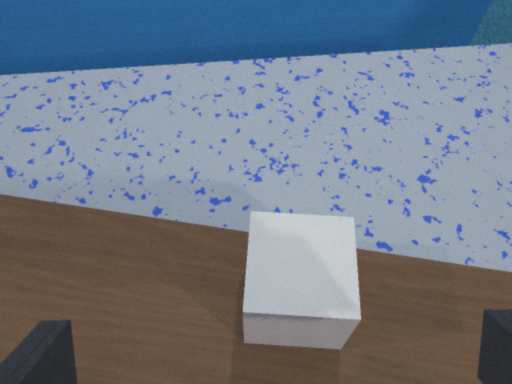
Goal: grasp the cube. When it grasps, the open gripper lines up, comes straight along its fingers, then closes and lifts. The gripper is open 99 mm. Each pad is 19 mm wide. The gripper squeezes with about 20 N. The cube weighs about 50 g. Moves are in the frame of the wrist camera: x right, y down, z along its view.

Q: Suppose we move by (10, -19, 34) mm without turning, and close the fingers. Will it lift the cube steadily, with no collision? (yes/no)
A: no
